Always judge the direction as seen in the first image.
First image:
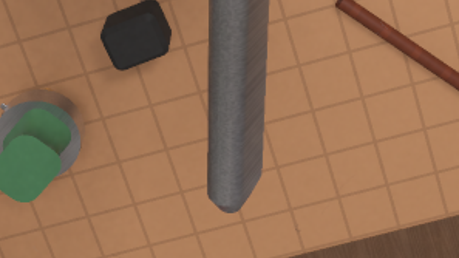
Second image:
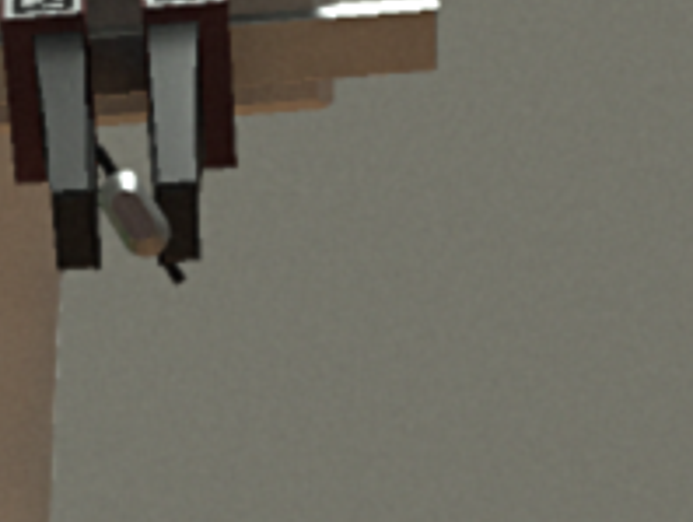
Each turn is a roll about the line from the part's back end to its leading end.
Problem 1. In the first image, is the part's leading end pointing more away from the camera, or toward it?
away

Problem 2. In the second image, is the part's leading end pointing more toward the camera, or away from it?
toward

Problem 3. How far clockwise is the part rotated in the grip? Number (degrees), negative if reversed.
28
